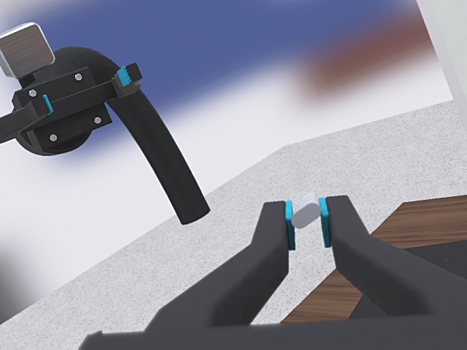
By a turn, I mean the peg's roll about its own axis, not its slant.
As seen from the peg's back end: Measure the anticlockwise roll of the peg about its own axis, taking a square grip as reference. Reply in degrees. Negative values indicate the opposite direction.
30.4
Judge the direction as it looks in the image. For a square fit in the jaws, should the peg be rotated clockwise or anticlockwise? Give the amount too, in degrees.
30.4° clockwise
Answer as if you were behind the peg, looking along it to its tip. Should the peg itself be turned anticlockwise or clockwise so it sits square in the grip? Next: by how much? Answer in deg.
30.4° clockwise
